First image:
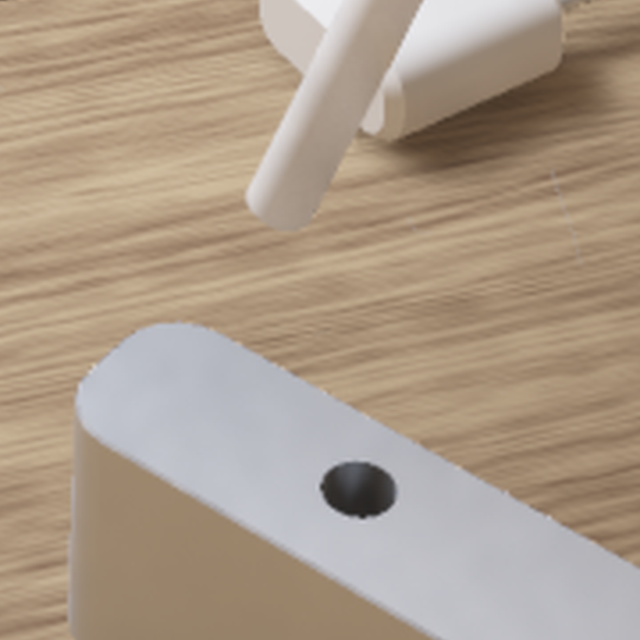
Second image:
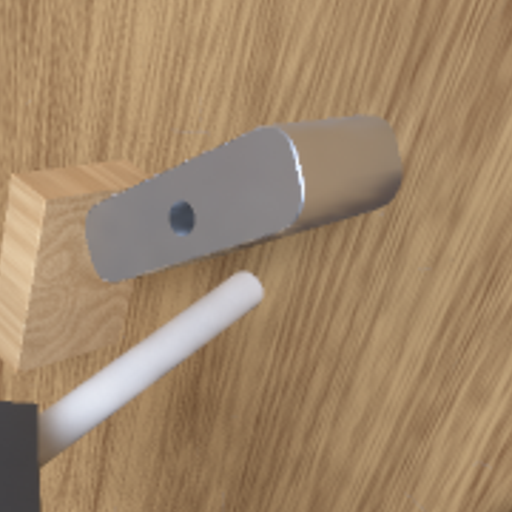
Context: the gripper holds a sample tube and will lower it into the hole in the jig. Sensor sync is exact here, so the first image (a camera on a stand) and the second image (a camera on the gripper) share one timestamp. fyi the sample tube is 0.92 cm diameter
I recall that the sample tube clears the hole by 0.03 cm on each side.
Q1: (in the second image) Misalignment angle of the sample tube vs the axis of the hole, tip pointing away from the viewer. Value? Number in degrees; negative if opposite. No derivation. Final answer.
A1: -10
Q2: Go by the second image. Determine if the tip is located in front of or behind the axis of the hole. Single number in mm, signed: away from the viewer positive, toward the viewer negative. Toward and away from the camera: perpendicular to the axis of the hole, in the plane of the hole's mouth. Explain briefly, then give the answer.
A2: The second image: tip at (249, 286), hole at (181, 218)
The first image: tip at (276, 211), hole at (359, 489)
Let g be the gap along the axis, d the offset away from the second image's camera, and s the offset downward in the second image
s ≈ 20.7 mm
In the second image it looks -13.2 mm out along the axis: 0.7 g + 0.72 d - 0.05 s = -13.2
In the first image it looks 34.8 mm out along the axis: 0.68 g - 0.4 d + 0.62 s = 34.8
Solving: g = 14.2 mm, d = -30.7 mm
Answer: -30.7
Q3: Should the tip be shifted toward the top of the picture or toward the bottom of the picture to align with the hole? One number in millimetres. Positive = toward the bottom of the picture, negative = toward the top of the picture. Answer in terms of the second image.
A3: -20.7
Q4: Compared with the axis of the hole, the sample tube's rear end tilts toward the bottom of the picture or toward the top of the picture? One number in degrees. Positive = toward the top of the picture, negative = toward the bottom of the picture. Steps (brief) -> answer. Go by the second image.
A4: Tip at (249, 286)
50 mm back along its center line: (89, 404)
If it were straight, that would be at (86, 334)
The difference has a component of 74.2 px toward the bottom of the picture
At about 4.83 px/mm, that's 74.2 / 4.83 = 15.4 mm
Its rear end leans asin(15.4 / 50) = 18° that way, so its tip points toward the top of the picture
Answer: -18
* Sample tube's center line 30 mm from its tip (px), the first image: (367, 31)
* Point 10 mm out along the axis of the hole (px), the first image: (365, 435)
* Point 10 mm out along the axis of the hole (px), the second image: (155, 223)
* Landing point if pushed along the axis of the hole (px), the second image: (287, 275)
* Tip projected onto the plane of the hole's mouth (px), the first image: (270, 289)
